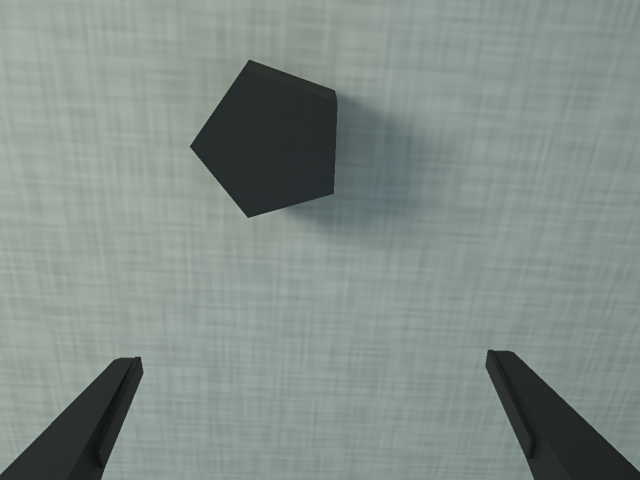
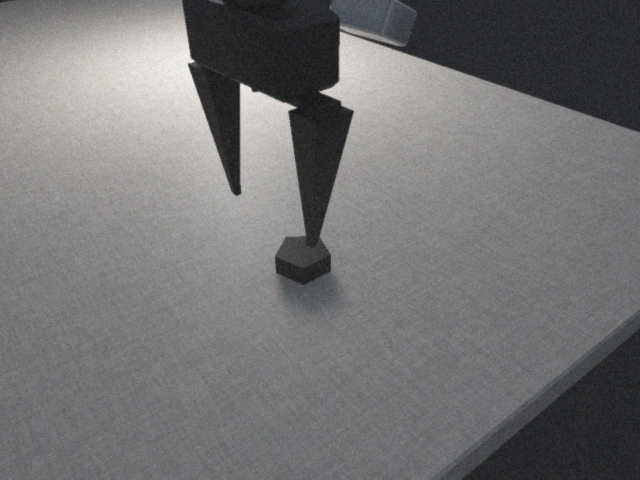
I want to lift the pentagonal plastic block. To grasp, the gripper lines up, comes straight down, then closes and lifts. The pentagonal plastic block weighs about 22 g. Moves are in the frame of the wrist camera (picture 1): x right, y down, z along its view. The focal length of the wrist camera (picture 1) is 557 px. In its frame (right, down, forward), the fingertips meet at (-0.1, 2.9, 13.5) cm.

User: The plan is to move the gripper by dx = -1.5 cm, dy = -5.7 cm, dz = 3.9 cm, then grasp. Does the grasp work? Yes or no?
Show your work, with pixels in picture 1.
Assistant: Open fingertips: (135, 151) and (402, 148)
Their height above the table: 1.1 cm
Way in: clear.
The fingers overlap it by 0.6 cm from their tips.
Width at the pads: 4.2 cm
Once gripped, the pads press on it about 20° from head-on.
Weight: about 22 g
Center of mass: (272, 140), 0.3 cm horizontally from the middle of where it's gripped
The pads can hold that.
Answer: Yes

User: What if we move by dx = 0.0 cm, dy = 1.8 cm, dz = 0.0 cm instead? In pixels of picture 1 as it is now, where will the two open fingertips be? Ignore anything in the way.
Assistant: (142, 440) and (485, 433)
